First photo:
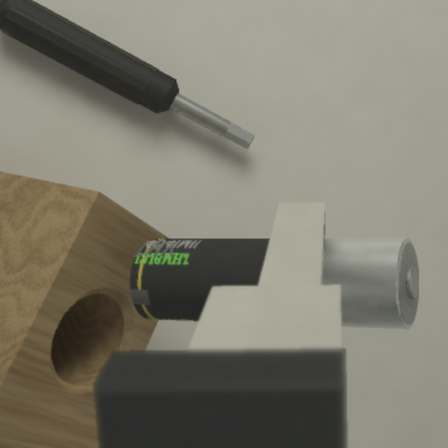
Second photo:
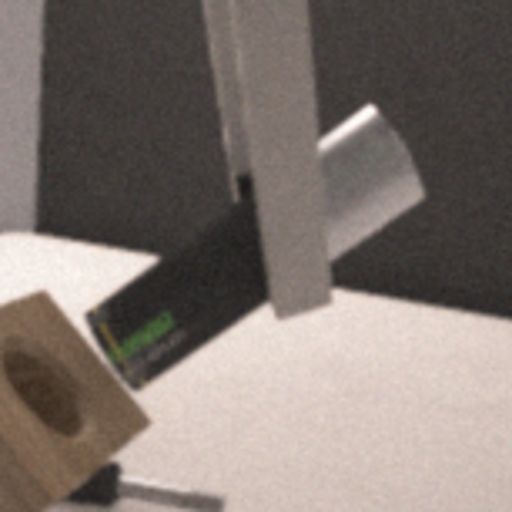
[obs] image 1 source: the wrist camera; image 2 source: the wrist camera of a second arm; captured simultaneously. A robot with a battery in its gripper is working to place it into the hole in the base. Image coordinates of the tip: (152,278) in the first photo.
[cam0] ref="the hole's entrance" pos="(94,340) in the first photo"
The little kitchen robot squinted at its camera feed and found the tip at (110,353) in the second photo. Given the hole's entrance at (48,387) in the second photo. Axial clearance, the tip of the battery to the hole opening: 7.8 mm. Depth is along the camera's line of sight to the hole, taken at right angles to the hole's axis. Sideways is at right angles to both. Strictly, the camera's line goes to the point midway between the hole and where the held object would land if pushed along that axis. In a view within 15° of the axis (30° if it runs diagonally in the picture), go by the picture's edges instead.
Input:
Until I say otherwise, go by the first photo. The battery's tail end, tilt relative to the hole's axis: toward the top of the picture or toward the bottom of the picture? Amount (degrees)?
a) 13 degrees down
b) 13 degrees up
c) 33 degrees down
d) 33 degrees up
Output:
b
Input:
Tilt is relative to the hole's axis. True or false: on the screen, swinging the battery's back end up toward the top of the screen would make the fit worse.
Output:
True
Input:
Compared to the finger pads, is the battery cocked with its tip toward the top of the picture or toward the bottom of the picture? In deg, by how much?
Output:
down, 6 degrees
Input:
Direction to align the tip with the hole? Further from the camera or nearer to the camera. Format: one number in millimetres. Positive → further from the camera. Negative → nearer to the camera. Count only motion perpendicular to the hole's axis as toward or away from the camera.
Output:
-3.8
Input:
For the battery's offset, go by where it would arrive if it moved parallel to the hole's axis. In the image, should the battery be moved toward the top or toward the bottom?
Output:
Bottom
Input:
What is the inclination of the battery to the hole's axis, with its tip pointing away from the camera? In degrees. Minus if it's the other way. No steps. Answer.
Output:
-8
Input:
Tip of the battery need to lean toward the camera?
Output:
No
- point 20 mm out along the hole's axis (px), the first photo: (150,360)
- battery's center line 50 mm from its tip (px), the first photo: (329,281)
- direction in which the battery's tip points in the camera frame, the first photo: [-0.94, 0.05, 0.34]
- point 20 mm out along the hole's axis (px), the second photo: (115,325)
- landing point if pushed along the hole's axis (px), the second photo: (85,375)
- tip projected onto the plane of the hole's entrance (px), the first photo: (131,272)
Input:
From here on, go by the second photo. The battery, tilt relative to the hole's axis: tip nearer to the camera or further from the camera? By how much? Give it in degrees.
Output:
nearer, 13 degrees
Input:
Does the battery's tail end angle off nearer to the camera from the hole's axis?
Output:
no
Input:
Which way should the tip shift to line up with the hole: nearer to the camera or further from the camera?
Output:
nearer
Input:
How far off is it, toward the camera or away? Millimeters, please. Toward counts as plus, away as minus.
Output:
-19.0 mm
